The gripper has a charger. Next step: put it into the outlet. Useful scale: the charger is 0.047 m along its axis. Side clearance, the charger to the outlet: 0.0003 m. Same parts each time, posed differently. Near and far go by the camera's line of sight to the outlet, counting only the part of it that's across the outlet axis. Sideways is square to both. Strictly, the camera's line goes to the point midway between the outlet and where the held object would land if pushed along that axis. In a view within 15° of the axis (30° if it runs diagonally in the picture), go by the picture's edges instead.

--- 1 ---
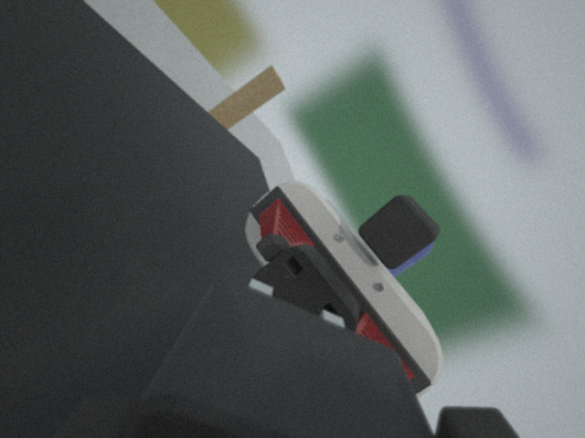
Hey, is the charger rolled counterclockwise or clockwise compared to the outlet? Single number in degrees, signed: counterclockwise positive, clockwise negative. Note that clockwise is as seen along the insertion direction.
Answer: 22
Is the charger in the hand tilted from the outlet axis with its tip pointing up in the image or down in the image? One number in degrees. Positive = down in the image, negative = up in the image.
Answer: -18
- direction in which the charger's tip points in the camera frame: [0.01, -0.27, 0.96]

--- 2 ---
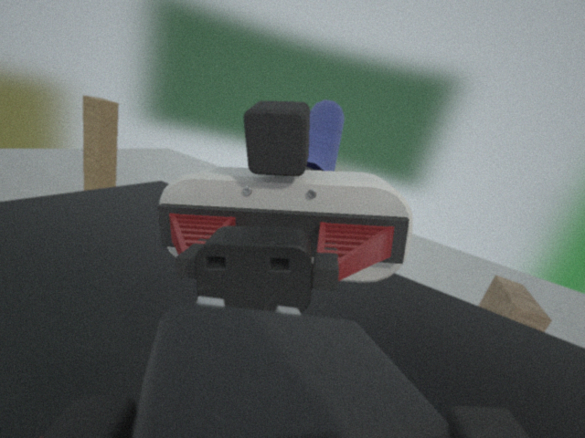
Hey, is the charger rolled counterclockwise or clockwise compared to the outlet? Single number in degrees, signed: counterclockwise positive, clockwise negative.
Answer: -18
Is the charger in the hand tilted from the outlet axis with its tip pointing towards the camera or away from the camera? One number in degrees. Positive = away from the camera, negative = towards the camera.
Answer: 8
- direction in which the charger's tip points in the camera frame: [-0.35, -0.25, 0.90]

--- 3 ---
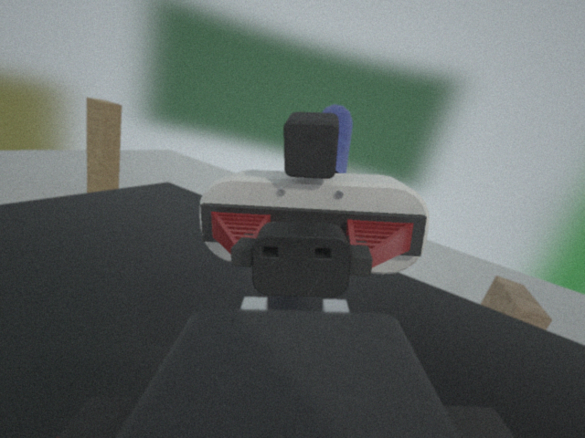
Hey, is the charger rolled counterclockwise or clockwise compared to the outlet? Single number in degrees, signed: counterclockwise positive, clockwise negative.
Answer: 0
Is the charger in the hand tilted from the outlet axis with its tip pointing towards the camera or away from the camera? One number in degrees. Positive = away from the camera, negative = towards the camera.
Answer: 0
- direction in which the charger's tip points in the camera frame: [0.01, -0.27, 0.96]

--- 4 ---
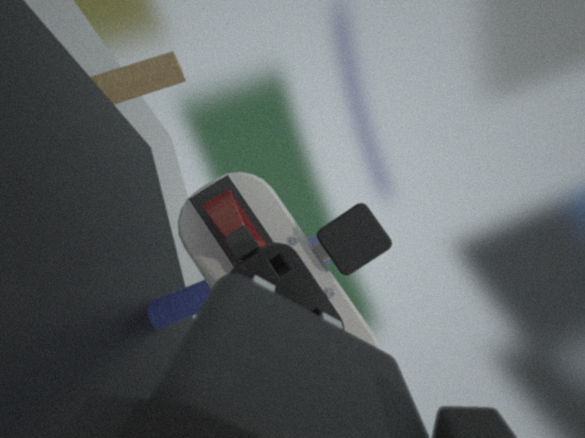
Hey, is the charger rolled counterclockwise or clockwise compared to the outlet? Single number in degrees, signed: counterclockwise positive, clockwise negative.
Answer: 26
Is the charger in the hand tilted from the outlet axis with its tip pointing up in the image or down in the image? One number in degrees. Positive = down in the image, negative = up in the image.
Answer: -20
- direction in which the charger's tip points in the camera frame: [0.01, -0.27, 0.96]

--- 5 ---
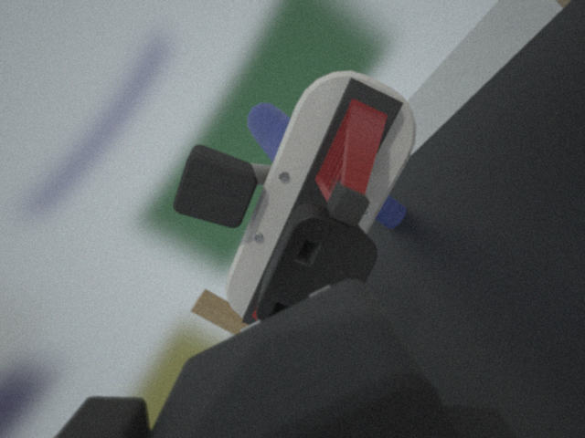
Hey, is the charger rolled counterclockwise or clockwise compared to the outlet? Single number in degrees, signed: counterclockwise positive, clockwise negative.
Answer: -39
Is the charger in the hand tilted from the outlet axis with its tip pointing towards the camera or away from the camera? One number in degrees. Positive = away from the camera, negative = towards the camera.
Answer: 2
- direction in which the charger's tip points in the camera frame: [-0.04, -0.20, 0.98]

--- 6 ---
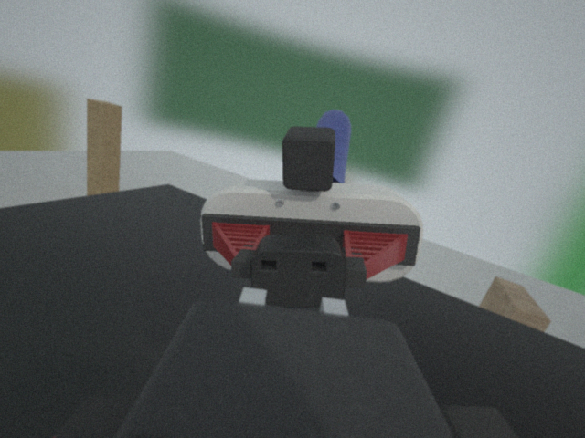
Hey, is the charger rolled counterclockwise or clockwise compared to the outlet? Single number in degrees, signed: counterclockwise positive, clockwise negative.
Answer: -7
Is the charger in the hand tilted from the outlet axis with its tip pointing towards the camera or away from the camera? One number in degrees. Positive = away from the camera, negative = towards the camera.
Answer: -2
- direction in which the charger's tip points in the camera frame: [0.00, -0.31, 0.95]

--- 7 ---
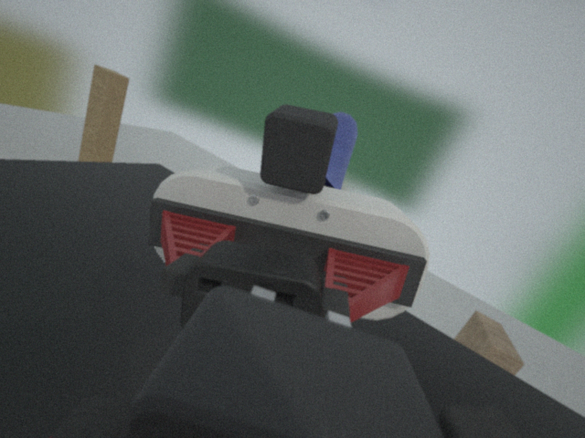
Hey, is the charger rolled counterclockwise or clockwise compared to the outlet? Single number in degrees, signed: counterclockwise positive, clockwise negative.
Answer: -9
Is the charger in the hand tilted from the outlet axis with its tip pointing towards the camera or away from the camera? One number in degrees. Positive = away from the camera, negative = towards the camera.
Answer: 1
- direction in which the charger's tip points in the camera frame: [0.04, -0.24, 0.97]

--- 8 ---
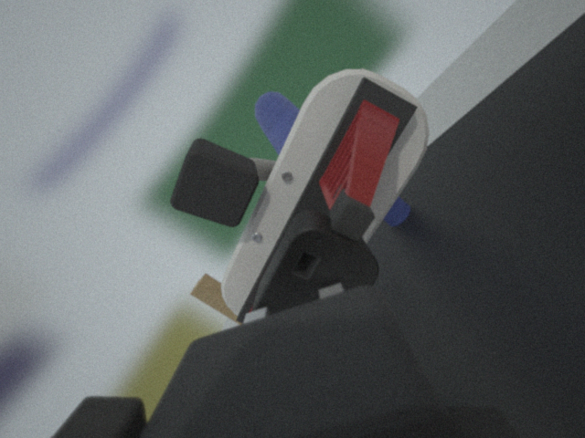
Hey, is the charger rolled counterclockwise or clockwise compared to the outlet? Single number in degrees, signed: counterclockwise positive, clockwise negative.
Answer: -43
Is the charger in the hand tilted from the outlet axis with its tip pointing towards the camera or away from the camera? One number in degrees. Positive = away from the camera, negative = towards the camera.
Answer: 0
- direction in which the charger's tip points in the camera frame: [0.01, -0.27, 0.96]
